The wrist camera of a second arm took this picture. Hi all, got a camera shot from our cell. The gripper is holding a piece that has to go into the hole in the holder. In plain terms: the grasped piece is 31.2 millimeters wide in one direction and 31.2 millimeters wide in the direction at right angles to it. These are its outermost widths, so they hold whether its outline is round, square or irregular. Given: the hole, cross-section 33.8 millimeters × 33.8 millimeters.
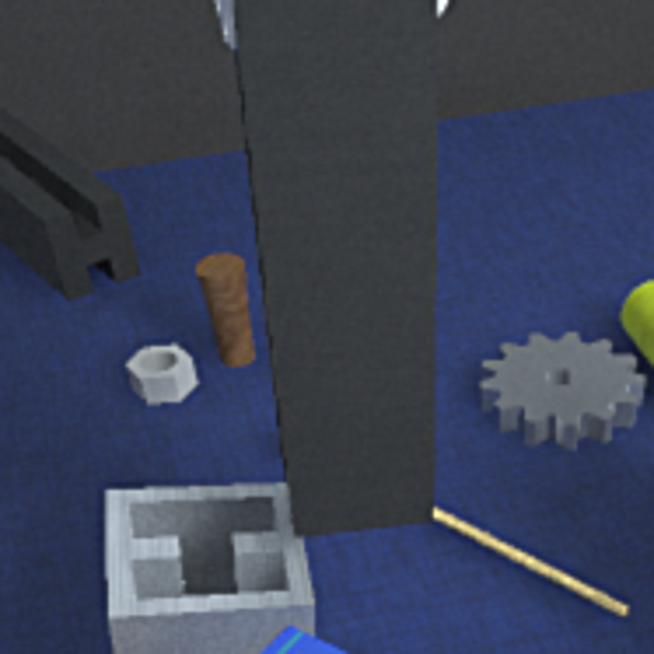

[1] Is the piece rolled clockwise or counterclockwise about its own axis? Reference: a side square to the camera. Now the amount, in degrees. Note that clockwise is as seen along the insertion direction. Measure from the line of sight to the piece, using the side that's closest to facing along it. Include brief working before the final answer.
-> Across its leading end, its midline runs from [287, 495] to [421, 480]
Square to the camera, that would run from [287, 490] to [422, 485]
So it's rolled about 6° counterclockwise
Answer: counterclockwise, 6°

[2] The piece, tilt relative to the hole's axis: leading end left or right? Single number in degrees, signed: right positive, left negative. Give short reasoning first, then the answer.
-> Leading end at [355, 487]
50 mm back along its center line: [343, 281]
If it were straight, that would be at [366, 282]
The difference has a component of 23.0 px left
At about 5.08 px/mm, that's 23.0 / 5.08 = 4.5 mm
Its back end leans asin(4.5 / 50) = 5° that way, so its leading end points right
Answer: 5

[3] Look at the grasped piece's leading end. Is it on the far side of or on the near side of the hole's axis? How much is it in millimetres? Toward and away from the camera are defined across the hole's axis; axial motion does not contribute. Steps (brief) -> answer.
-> Leading end at [355, 487], hole at [206, 545]
Gap along the axis ≈ 10.8 mm
Pushed straight in, it lands at [353, 524]
Its miss has a component of 23.3 px to the far side
Scale that way ≈ 2.75 px/mm
Offset = 23.3 / 2.75 = 8.5 mm
Answer: far side, 8.5 mm

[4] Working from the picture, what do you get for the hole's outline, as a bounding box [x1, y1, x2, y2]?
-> [129, 496, 287, 599]
